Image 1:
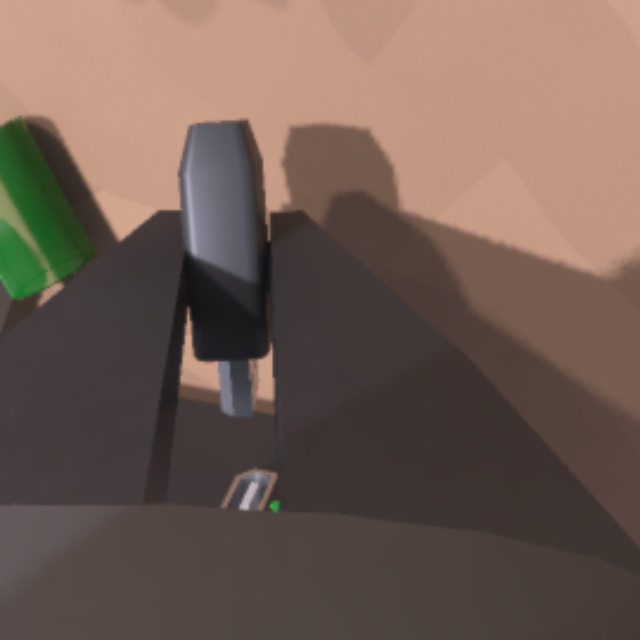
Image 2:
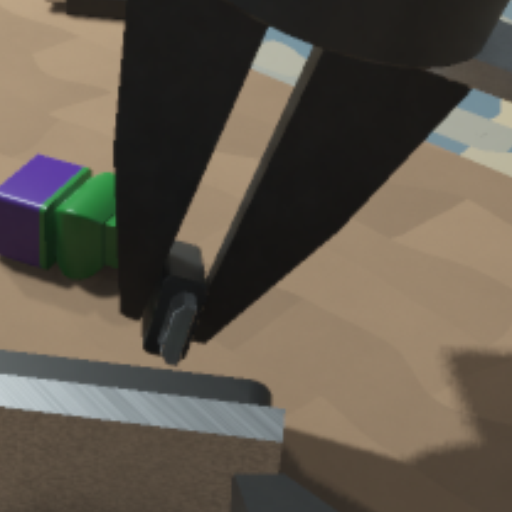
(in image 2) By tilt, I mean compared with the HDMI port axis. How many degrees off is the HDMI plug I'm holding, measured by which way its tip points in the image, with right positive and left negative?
7°

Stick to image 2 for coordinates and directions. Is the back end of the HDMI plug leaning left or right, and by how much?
Left, 7°

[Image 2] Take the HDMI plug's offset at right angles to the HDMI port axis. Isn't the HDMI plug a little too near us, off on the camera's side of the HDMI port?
Yes

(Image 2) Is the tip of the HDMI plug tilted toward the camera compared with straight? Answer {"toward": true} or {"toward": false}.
{"toward": true}

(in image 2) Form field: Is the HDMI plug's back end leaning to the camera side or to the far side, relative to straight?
The back end leans 15° to the far side.

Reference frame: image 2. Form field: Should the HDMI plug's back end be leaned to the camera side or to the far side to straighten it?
The back end should be leaned 15° to the camera side.
